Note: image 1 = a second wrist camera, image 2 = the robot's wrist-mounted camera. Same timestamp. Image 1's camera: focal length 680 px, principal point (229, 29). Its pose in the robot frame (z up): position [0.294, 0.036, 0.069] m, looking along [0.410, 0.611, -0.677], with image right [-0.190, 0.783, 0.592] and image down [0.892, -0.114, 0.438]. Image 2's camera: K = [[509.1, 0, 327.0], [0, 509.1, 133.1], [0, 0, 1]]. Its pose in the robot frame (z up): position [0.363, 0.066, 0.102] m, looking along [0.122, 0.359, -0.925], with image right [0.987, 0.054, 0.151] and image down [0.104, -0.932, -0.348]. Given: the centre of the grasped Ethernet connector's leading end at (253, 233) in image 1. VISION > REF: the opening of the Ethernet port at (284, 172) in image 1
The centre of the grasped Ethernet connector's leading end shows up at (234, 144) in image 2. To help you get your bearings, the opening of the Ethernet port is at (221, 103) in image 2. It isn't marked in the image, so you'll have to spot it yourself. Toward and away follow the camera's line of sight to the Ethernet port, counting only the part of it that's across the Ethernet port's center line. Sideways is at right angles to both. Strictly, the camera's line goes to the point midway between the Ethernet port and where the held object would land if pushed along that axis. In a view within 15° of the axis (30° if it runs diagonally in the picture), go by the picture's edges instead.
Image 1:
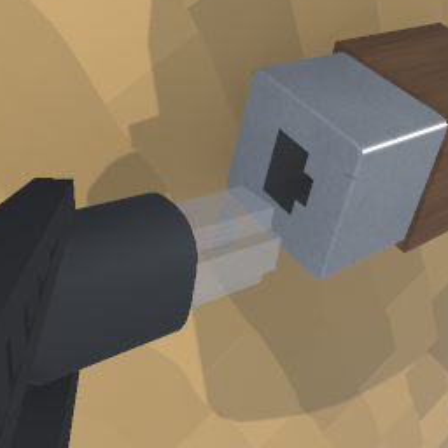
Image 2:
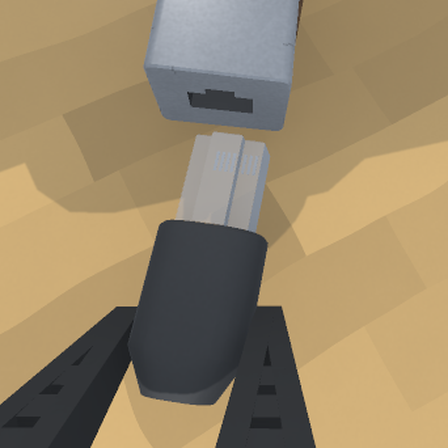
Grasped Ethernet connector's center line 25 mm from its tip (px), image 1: (94, 282)
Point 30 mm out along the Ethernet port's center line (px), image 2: (197, 267)
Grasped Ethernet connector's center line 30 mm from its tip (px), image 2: (193, 330)
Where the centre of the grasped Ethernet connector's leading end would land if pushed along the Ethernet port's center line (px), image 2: (241, 93)
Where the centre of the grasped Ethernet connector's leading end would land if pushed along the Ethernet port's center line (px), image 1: (302, 213)

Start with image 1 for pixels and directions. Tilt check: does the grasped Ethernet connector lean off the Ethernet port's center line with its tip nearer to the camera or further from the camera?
Further

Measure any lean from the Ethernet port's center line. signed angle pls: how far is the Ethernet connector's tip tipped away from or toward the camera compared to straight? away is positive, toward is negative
+4°

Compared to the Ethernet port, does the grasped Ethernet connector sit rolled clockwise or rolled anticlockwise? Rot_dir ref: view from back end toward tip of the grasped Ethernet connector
Anticlockwise

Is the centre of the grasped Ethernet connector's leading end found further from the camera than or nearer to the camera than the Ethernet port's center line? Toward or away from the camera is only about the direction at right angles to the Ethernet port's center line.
Nearer

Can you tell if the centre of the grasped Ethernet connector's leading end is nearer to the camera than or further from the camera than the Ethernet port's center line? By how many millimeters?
Nearer, 0.7 mm

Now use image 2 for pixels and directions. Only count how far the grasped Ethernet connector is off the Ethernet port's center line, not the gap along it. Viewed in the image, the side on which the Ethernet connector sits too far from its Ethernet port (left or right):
Right

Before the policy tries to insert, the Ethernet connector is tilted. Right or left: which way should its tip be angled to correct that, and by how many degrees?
Left, 5 degrees
